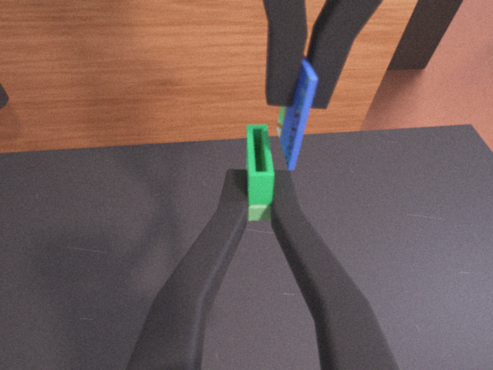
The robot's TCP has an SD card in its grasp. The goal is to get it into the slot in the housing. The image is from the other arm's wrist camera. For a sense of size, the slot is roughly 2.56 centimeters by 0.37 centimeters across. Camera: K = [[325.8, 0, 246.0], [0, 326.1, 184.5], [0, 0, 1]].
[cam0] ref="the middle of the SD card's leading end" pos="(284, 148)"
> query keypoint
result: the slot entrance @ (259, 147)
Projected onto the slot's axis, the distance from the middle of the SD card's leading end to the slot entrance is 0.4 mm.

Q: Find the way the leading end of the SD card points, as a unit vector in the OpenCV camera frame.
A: [-0.09, 0.72, 0.69]
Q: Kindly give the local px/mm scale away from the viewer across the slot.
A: 1.7
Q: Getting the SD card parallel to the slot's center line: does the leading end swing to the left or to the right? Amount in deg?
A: right, 5°
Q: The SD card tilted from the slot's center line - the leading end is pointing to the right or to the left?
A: left
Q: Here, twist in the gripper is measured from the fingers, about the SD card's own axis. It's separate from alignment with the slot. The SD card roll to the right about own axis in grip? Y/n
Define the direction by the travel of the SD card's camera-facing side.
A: yes
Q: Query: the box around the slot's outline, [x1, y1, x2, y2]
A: [252, 127, 266, 171]
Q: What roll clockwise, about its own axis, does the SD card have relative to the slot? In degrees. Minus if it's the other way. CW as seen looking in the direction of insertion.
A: -4
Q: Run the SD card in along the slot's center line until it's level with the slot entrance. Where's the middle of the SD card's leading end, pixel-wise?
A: (284, 148)
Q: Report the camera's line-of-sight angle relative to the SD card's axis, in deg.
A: 54°
